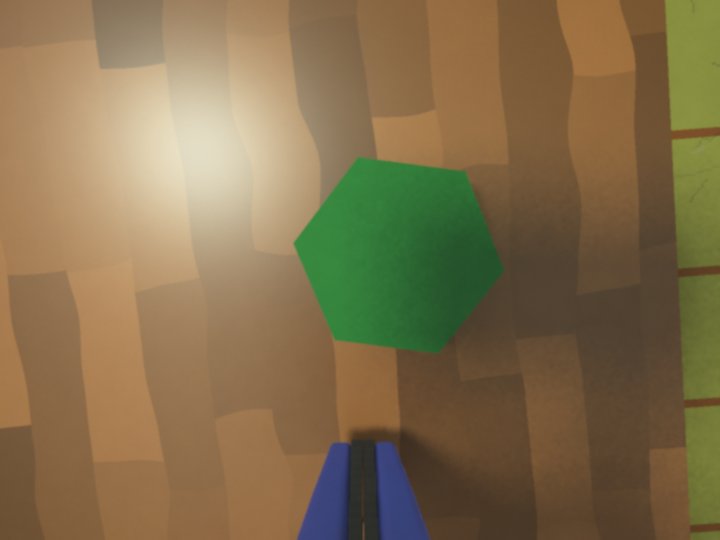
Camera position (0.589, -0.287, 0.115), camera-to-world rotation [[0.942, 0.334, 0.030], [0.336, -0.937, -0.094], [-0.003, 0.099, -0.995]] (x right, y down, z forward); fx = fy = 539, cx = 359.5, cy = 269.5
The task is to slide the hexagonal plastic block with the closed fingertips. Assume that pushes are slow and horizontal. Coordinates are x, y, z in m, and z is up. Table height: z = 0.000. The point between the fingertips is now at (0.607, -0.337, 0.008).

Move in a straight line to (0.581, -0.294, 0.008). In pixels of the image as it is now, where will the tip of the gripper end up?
(316, 236)

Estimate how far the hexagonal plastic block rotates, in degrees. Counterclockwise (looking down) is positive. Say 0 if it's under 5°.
-51
